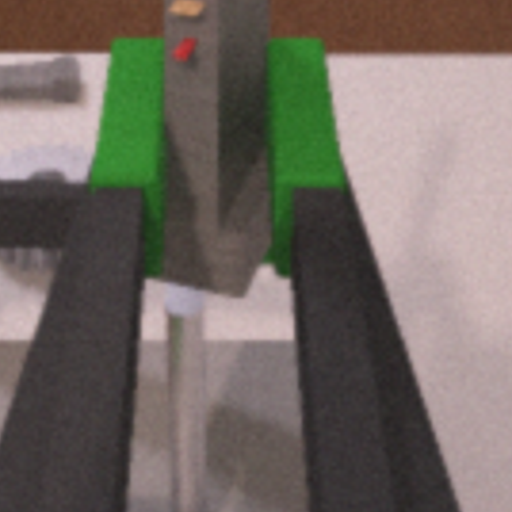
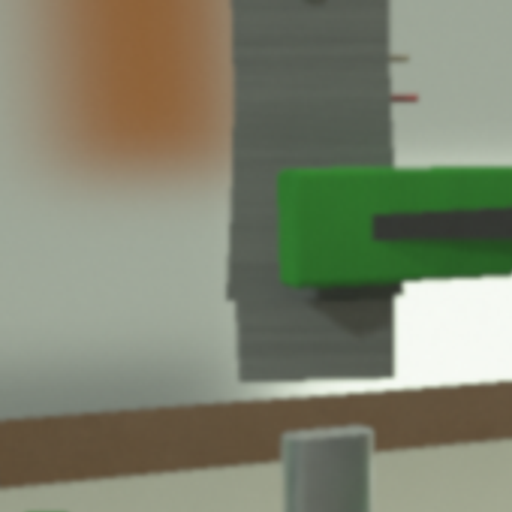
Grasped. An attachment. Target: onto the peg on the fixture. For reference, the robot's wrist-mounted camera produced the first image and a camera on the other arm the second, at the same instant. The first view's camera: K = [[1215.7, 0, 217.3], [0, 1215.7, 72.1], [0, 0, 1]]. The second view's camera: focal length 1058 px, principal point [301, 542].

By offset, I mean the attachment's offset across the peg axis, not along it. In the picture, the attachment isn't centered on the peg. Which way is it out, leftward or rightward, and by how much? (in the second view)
Leftward, 1.4 mm

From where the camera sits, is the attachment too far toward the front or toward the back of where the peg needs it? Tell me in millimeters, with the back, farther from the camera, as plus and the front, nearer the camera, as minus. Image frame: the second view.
+4.3 mm

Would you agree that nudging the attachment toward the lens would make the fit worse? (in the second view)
No

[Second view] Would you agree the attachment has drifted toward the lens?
No
